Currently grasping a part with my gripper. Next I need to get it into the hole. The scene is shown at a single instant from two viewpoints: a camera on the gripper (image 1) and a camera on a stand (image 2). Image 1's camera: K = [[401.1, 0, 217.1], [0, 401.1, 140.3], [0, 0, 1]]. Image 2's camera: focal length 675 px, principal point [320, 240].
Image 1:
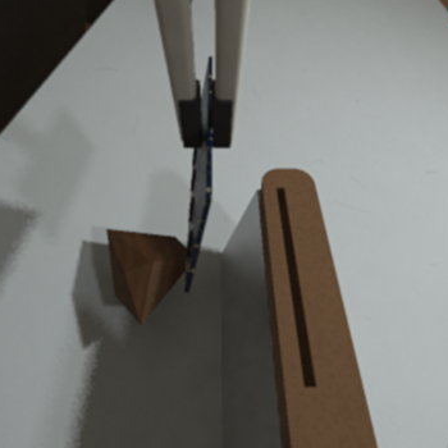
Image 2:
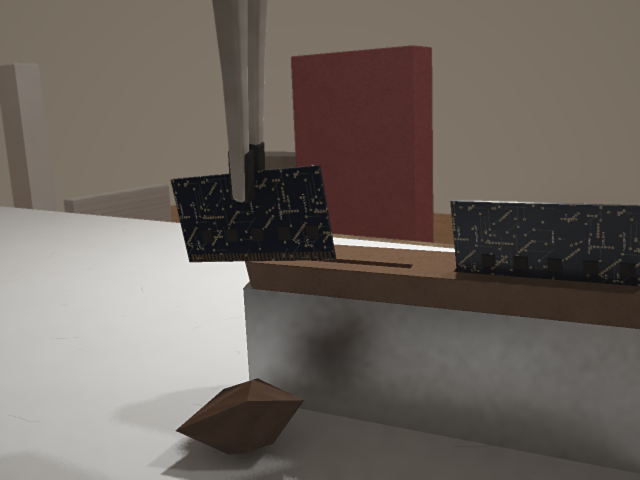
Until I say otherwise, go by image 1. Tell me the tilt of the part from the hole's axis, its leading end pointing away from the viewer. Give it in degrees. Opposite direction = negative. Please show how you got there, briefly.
Leading end at [192, 198]
30 mm back along its center line: [204, 136]
If it were straight, that would be at [188, 140]
The difference has a component of 6.7 px away from the viewer
At about 2.04 px/mm, that's 6.7 / 2.04 = 3.3 mm
Its rear end leans asin(3.3 / 30) = 6° that way, so its leading end points toward the viewer
So: -6
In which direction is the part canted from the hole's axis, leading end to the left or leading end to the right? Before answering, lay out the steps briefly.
Leading end at [192, 198]
30 mm back along its center line: [204, 136]
If it were straight, that would be at [188, 140]
The difference has a component of 15.1 px to the right
At about 2.97 px/mm, that's 15.1 / 2.97 = 5.1 mm
Its rear end leans asin(5.1 / 30) = 10° that way, so its leading end points to the left
So: left
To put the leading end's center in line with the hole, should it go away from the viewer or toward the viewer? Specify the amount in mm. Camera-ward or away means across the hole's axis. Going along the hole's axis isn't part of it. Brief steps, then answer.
Image 1: leading end at [192, 198], hole at [292, 267]
Image 2: leading end at [258, 260], hole at [334, 260]
Let g be the gap along the axis, d the offset away from image 1's camera, and s the offset to the right in image 1
s ≈ -40.0 mm
In image 1 it looks 13.4 mm out along the axis: 0.52 g + 0.83 d + 0.2 s = 13.4
In image 2 it looks 6.0 mm out along the axis: 0.88 g + 0.27 d + 0.38 s = 6.0
Solving: g = 20.0 mm, d = 13.2 mm
So: toward, 13.2 mm
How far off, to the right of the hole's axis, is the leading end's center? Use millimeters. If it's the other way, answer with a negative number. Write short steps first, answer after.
Leading end at [192, 198], hole at [292, 267]
Gap along the axis ≈ 20.1 mm
Pushed straight in, it lands at [194, 229]
Its miss has a component of 100.5 px to the left
Scale that way ≈ 2.51 px/mm
Offset = 100.5 / 2.51 = 40.0 mm
So: -40.0
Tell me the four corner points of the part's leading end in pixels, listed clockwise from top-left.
[193, 139], [197, 139], [189, 287], [184, 287]
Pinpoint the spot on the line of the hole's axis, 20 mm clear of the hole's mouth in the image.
[299, 237]
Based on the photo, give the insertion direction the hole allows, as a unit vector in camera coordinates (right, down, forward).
[0.00, 0.74, 0.67]
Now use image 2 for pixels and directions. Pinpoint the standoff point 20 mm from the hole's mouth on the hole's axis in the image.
[327, 224]
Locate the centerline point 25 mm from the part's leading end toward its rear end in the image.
[247, 207]
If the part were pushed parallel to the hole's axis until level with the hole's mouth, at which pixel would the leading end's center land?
[267, 298]
